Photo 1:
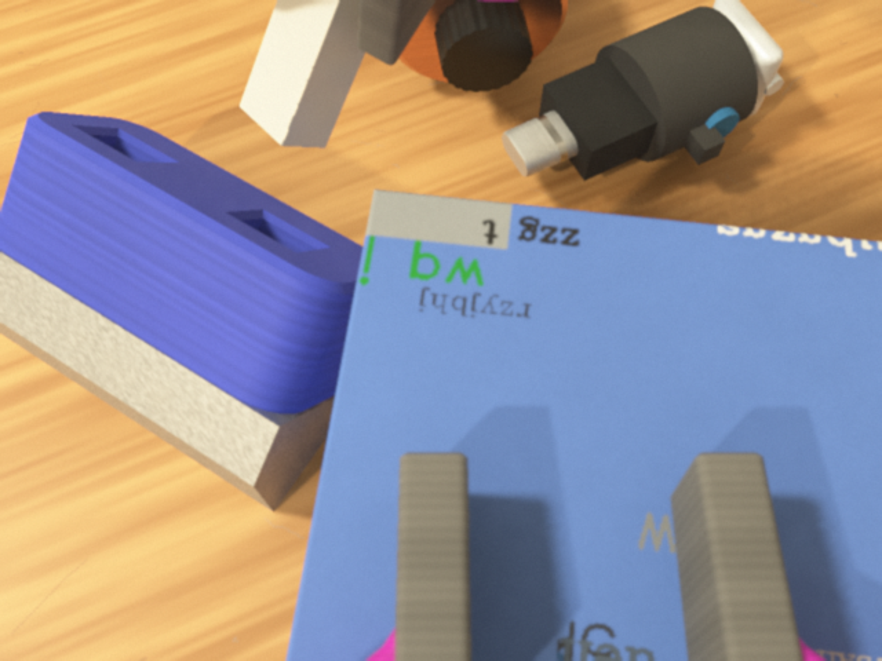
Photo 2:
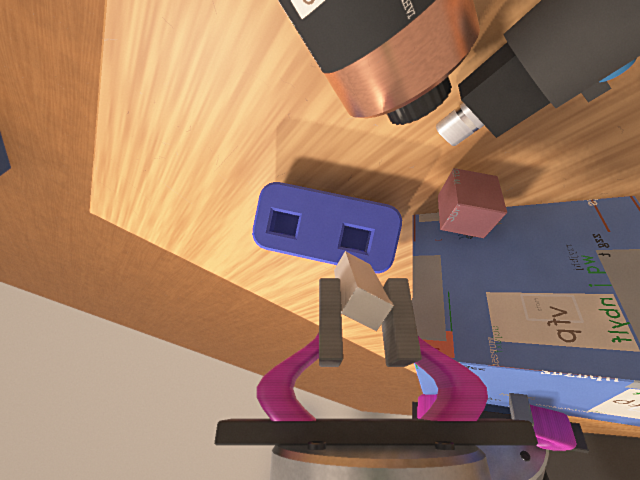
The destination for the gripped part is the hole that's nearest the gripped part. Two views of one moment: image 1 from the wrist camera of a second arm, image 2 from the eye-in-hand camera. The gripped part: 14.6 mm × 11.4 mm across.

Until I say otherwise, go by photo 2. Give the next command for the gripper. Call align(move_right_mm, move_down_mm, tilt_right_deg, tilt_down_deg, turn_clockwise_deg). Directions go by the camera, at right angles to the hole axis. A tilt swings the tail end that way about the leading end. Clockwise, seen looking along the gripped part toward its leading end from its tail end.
align(3.5, -13.7, -3, -11, -17)
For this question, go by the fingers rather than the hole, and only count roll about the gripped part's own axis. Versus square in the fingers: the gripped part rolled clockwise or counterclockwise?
clockwise
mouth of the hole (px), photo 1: (279, 230)
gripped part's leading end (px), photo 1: (282, 127)
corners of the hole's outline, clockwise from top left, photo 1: (233, 214), (264, 212), (322, 244), (294, 249)
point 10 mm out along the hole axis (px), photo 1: (295, 188)
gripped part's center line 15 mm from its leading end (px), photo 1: (309, 58)
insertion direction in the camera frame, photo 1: [-0.41, 0.86, 0.30]
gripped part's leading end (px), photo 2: (352, 267)
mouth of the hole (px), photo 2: (355, 238)
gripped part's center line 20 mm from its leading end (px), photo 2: (357, 281)
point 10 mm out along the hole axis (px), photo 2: (357, 239)
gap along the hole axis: 23.3 mm
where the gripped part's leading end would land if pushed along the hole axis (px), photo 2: (349, 262)
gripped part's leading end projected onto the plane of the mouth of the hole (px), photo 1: (242, 232)
